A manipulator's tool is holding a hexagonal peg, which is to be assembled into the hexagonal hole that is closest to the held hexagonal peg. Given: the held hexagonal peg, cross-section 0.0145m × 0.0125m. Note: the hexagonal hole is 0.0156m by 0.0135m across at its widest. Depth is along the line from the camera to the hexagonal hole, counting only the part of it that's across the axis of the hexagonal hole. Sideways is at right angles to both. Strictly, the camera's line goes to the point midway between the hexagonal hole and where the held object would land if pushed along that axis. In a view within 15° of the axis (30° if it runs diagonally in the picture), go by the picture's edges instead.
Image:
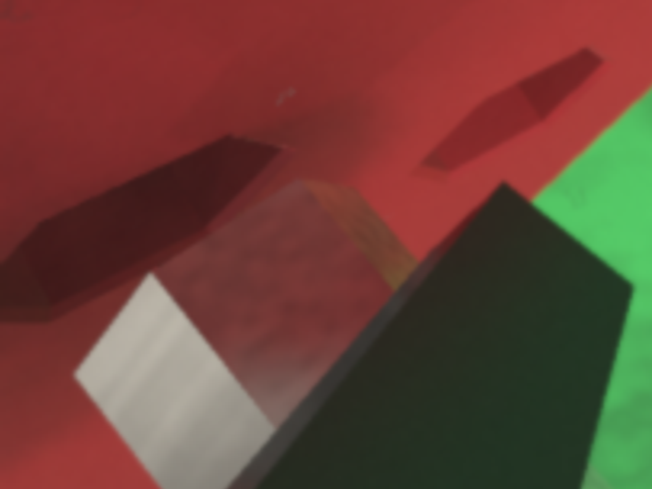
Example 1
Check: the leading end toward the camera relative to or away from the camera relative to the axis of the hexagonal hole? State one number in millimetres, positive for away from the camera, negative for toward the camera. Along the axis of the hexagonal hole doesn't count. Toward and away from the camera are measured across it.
-2

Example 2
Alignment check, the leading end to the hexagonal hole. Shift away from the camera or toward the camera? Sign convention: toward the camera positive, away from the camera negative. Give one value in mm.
-2

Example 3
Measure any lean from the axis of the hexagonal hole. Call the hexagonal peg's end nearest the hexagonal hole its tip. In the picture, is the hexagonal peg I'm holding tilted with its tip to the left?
Yes

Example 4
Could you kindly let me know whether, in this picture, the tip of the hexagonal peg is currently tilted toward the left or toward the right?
The tip is tilted toward the left.
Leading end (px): (225, 273)
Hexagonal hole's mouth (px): (137, 230)
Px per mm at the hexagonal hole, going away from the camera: 6.1
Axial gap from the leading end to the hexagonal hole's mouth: 5 mm
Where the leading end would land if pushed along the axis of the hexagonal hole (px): (178, 190)
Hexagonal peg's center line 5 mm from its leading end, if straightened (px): (271, 356)
